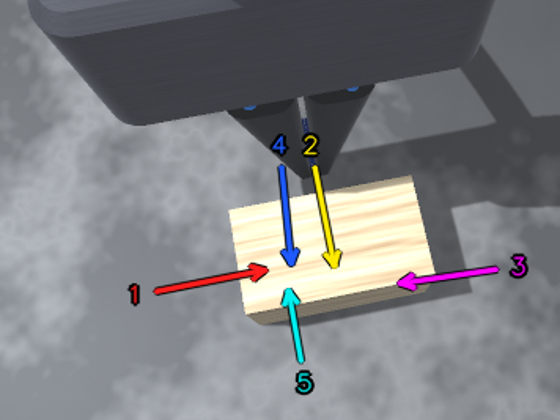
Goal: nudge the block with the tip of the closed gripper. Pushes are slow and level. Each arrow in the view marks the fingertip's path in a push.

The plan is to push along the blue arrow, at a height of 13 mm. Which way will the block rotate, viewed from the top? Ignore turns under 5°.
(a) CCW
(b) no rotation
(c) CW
a
